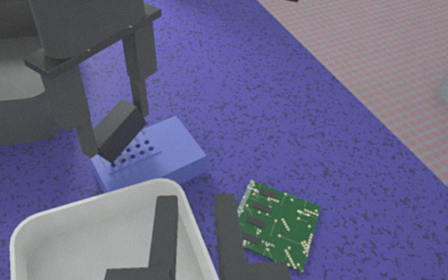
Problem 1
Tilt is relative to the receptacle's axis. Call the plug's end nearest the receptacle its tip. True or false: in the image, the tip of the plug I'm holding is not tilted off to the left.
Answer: True
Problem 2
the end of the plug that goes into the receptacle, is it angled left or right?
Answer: right
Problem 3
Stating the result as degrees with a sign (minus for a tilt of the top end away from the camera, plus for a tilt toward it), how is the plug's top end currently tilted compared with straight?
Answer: +4°
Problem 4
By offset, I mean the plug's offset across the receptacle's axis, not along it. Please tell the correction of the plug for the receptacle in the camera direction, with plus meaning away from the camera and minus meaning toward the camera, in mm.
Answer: -2.4 mm
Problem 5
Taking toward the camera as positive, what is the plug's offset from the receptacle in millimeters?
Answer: -2.4 mm
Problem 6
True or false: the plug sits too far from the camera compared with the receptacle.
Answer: True
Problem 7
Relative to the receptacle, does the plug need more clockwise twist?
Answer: Yes.
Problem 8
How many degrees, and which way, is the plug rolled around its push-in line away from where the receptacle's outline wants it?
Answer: 21° counterclockwise.
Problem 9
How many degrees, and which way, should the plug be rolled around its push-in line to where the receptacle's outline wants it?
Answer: 21° clockwise.
